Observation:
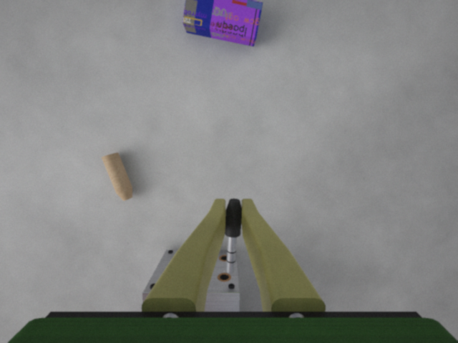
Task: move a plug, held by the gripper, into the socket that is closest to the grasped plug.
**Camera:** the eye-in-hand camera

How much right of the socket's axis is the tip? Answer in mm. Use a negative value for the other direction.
4

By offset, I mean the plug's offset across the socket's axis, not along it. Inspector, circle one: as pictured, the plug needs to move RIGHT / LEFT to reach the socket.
Left

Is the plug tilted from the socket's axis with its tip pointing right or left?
left

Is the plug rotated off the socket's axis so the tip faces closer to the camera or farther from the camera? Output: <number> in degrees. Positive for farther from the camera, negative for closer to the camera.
5

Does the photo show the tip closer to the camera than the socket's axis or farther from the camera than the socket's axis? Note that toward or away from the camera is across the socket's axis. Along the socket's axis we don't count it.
closer

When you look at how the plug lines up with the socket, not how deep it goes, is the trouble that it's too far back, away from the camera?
No

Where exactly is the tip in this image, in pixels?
[230, 271]

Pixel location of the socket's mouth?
[224, 277]

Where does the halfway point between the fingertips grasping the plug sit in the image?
[233, 211]

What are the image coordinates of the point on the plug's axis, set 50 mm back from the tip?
[234, 206]

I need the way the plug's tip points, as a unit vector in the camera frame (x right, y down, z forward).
[-0.06, 0.98, 0.21]

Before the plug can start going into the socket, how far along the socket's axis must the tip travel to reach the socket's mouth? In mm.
8 mm

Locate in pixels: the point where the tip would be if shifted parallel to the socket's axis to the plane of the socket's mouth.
[230, 282]

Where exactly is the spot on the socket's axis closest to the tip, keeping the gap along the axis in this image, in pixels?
[224, 266]
